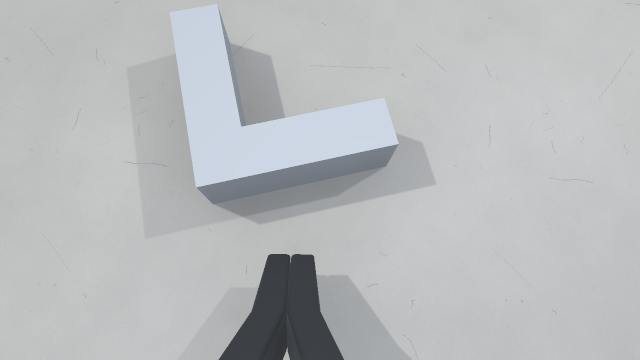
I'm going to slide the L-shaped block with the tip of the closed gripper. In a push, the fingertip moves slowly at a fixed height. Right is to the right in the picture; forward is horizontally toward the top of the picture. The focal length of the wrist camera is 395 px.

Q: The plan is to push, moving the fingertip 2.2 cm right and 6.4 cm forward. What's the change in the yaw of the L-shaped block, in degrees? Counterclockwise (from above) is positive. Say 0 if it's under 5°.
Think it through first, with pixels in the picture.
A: The push goes from [291, 275] to [345, 121].
In the picture, it goes mostly up.
The center of mass is at [258, 122].
The push's line passes right of the center of mass.
Pushing up, right of the center of mass, turns it counterclockwise.
Answer: 30

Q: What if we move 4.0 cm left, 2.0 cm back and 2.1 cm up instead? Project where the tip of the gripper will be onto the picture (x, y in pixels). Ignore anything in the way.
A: [158, 336]

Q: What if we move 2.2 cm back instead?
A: [289, 337]
